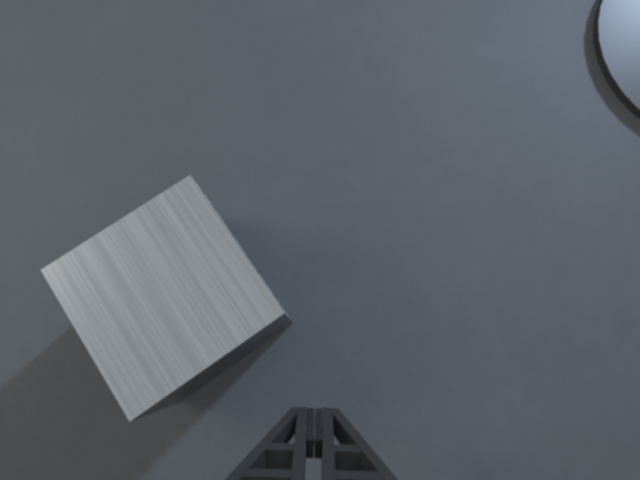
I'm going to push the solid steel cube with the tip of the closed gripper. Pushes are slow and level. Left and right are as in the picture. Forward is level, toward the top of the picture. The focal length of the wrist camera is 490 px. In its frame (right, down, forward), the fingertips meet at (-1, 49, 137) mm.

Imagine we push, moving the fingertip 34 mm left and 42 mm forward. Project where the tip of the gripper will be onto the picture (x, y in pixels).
(202, 268)

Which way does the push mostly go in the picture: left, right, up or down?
up

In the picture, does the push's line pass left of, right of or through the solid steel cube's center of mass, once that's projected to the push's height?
Right of it

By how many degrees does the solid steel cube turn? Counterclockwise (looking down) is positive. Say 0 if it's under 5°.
20

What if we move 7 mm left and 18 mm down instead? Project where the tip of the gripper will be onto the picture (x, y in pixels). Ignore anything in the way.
(291, 409)

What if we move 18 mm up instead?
(315, 426)

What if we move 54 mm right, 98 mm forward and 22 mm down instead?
(461, 127)

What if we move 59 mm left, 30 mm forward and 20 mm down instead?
(138, 314)

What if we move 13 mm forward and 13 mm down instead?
(315, 367)

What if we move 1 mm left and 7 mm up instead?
(309, 420)
